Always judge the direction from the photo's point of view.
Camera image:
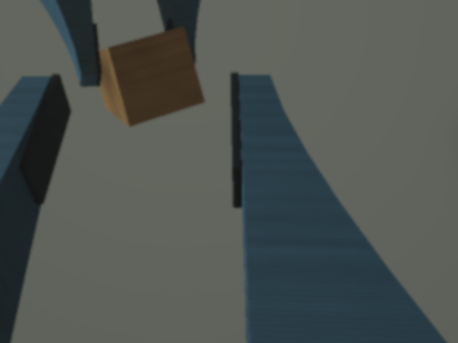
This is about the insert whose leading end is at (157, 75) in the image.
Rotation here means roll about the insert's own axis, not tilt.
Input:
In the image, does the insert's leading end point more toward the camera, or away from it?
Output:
toward
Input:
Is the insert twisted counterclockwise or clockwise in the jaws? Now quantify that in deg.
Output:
counterclockwise, 12°
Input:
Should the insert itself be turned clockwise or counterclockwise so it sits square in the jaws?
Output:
clockwise
